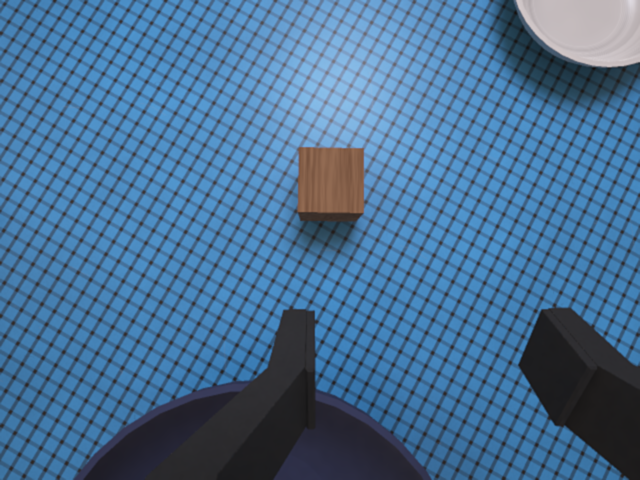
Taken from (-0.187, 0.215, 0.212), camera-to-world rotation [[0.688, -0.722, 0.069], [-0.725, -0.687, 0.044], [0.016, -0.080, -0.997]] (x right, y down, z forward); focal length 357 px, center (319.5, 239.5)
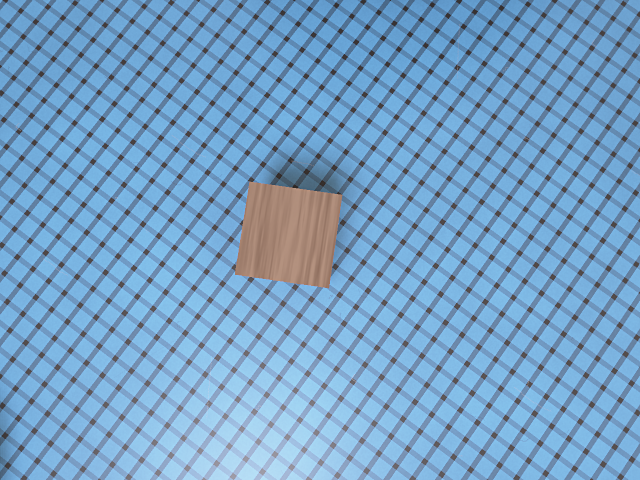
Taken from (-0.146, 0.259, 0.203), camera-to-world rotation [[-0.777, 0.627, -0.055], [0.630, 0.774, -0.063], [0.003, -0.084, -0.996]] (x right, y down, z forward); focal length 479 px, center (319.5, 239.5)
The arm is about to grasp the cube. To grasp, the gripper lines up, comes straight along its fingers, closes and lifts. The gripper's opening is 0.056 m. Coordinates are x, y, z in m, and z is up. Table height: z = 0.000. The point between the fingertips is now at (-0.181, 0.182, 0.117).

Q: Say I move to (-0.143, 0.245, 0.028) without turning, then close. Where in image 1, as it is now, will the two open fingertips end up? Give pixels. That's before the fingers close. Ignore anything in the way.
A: (276, 168) and (382, 168)

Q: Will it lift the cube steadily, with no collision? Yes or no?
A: Yes
